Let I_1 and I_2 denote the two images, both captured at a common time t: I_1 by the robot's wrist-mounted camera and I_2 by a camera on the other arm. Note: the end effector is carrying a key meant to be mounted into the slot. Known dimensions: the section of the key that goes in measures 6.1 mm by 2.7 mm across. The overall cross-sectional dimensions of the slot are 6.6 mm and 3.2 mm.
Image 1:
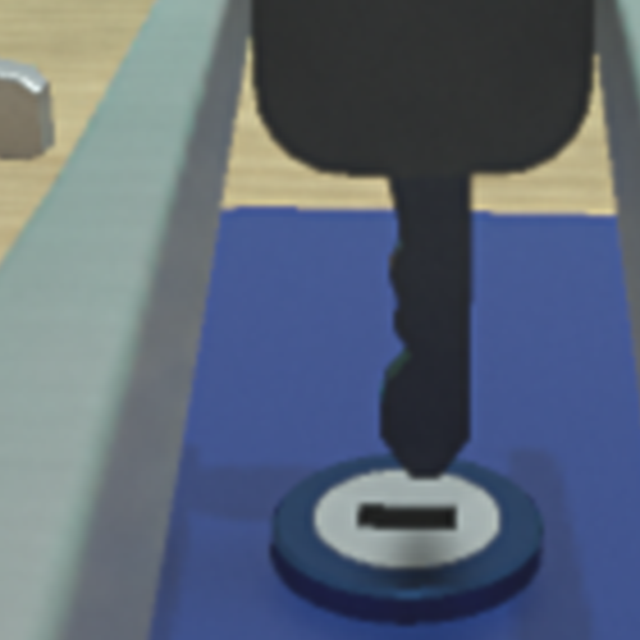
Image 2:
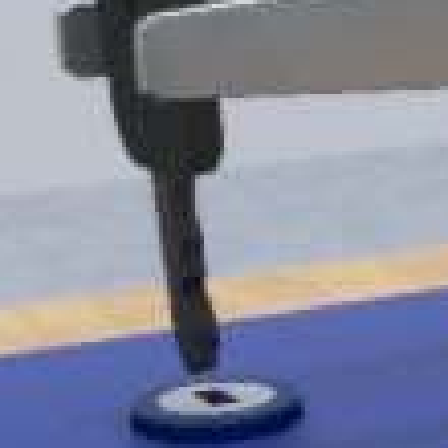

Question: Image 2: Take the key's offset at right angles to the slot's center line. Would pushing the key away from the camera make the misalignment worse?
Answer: Yes

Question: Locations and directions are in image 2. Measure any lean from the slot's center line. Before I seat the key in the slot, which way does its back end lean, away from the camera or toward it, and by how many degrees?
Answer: Toward the camera, by 3 degrees.

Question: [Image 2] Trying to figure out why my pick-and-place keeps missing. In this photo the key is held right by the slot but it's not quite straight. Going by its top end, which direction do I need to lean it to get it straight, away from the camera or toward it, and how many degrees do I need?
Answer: Away from the camera, 3°

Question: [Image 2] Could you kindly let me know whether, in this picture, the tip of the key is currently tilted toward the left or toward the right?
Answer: The tip is tilted toward the right.
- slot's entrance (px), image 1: (407, 517)
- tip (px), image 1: (425, 471)
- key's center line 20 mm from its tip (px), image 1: (424, 181)
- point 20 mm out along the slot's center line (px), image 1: (412, 238)
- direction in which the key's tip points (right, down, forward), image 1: [0.00, 0.98, 0.20]
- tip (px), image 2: (201, 370)
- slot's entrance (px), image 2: (216, 397)
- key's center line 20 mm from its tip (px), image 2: (174, 179)
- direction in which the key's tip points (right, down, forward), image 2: [0.13, 0.95, 0.30]
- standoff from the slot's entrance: 2.8 mm
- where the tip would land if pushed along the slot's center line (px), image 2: (203, 396)
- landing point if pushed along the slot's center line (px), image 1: (424, 510)

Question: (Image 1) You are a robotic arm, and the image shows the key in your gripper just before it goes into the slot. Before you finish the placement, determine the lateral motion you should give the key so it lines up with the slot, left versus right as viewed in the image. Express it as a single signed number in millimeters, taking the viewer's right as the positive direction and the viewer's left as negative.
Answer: -1.1 mm

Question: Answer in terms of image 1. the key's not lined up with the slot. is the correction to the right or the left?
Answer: to the left
